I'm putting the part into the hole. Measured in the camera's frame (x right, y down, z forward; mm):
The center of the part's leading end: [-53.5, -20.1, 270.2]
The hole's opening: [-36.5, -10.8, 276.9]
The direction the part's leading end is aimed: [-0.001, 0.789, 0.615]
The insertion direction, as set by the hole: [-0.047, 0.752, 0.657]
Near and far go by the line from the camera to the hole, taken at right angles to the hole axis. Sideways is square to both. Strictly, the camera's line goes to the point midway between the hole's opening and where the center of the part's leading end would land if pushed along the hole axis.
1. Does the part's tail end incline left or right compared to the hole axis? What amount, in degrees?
2.1° left
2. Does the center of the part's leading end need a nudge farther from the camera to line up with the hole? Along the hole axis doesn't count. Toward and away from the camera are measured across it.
no
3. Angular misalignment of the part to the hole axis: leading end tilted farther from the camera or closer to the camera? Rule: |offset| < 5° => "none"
none
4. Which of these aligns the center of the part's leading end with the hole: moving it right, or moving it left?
right
